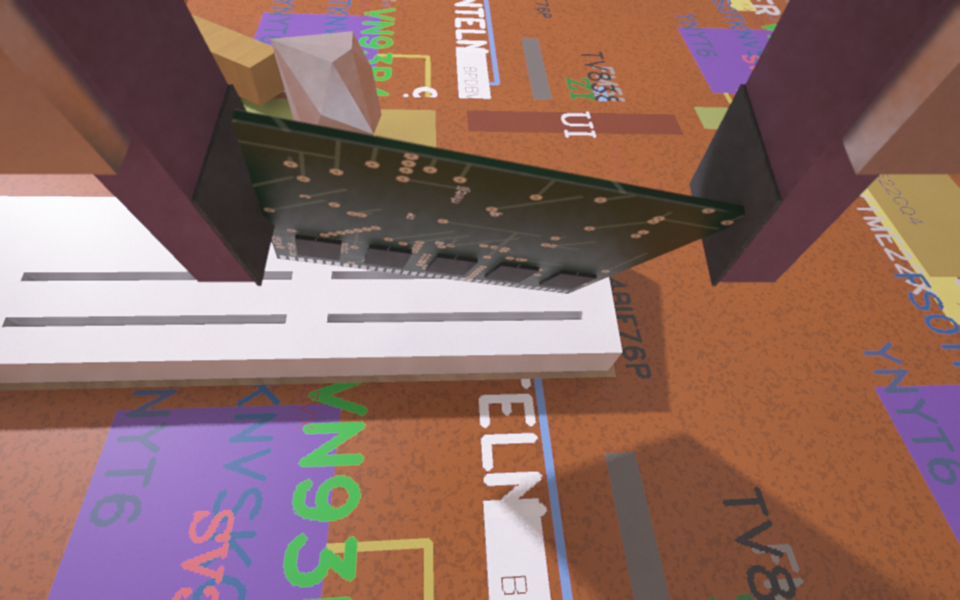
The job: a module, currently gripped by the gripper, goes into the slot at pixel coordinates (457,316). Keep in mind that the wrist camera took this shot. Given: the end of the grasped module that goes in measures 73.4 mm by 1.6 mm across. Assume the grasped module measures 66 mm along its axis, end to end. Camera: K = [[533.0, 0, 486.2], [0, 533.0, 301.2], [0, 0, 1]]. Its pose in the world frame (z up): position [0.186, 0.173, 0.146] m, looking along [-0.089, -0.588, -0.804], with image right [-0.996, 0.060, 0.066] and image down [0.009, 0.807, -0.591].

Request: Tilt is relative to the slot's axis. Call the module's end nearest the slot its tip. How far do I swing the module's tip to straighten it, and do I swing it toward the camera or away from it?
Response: 18°, toward the camera
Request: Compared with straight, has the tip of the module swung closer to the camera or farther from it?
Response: farther
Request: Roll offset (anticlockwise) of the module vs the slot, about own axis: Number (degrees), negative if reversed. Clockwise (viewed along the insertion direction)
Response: -3
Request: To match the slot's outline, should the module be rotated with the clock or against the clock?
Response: against
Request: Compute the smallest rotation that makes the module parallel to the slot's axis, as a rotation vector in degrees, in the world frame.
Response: [18, 12, -2]
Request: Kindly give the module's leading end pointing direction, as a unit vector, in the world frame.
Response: [0.21, -0.44, -0.88]
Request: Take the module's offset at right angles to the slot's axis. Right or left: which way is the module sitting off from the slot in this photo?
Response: left
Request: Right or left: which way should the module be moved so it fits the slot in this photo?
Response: right
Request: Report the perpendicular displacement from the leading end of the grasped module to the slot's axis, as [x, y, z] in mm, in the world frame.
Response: [-6.7, -0.4, 0.1]
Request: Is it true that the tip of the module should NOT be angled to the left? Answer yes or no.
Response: yes
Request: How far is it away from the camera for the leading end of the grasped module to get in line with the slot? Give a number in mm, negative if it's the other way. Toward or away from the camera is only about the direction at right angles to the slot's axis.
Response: 0.6
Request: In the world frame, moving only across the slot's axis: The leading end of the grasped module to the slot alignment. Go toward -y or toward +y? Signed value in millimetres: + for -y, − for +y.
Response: 0.4
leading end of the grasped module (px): (433, 274)
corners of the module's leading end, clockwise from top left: (285, 253), (562, 287), (562, 293), (284, 259)
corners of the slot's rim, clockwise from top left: (328, 313), (581, 310), (583, 320), (327, 323)
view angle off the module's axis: 17°
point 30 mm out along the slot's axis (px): (461, 262)
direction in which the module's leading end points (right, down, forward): [-0.29, 0.17, 0.94]
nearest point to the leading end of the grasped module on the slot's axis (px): (460, 273)
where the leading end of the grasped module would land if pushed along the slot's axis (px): (434, 318)
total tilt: 21°
